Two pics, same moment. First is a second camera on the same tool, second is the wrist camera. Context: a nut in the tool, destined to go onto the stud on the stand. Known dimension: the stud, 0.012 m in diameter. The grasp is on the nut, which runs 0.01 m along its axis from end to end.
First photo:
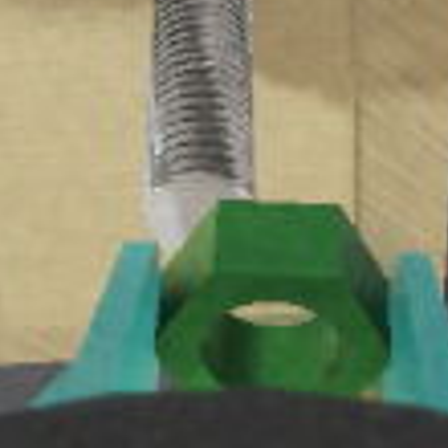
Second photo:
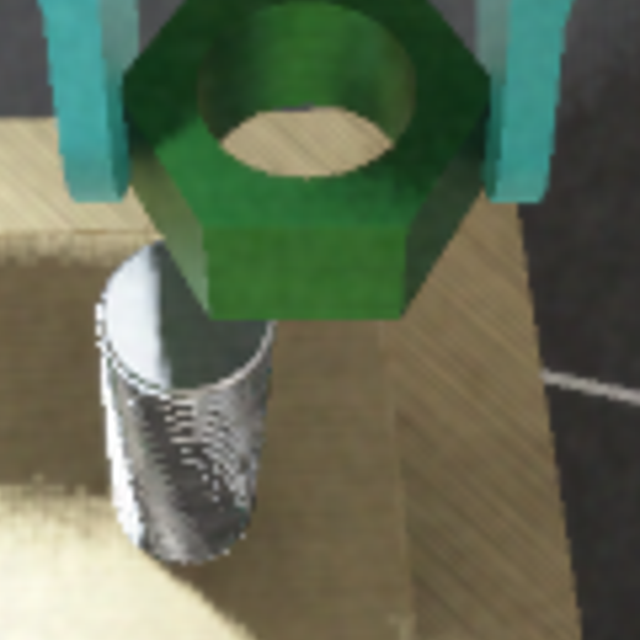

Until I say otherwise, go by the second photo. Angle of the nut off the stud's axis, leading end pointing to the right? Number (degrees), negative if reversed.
4
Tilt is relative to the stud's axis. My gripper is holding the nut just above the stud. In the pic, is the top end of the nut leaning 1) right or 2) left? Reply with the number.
2
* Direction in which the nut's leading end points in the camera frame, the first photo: [0.02, -0.67, 0.74]
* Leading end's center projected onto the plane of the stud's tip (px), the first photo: (271, 194)
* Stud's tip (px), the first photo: (200, 218)
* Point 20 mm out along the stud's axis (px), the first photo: (199, 373)
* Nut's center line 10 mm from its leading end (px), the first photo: (272, 352)
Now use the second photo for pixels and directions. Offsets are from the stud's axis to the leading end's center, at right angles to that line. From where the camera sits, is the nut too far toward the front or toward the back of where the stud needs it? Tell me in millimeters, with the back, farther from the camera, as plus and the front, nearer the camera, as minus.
+3.8 mm
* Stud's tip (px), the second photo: (187, 311)
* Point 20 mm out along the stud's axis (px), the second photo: (188, 166)
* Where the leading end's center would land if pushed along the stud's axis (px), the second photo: (296, 266)
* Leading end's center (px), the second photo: (307, 186)
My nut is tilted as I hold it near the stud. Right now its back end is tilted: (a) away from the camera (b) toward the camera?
a
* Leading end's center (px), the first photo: (275, 278)
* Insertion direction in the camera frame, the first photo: [-0.04, -0.75, 0.66]
